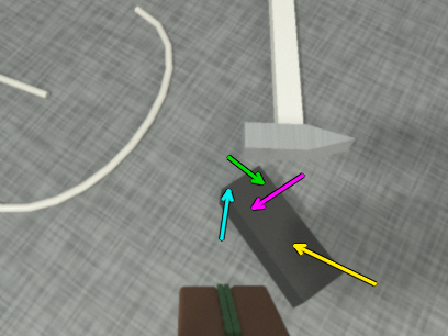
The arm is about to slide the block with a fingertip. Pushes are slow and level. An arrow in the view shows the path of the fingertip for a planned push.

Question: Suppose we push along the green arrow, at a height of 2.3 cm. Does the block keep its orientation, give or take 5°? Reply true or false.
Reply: false

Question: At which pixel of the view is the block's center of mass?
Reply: [275, 235]

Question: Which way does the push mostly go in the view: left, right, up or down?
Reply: right

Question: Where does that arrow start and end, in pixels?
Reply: From [229, 157] to [262, 182]
